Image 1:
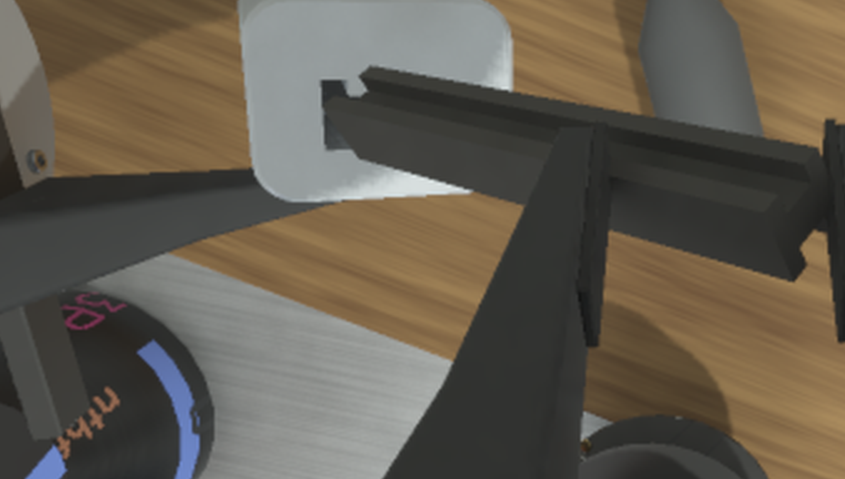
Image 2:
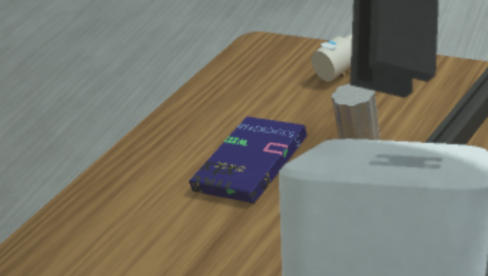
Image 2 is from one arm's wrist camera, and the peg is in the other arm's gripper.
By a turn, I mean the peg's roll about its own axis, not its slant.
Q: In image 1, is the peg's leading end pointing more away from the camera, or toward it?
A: Away
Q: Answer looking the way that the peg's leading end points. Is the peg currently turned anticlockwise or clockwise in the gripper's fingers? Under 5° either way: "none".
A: Anticlockwise
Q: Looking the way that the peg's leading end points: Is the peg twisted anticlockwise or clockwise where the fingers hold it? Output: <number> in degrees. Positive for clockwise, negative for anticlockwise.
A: -29
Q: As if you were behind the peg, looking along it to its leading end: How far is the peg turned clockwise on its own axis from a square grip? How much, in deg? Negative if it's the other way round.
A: -29
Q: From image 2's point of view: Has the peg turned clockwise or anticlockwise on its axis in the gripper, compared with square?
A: Clockwise
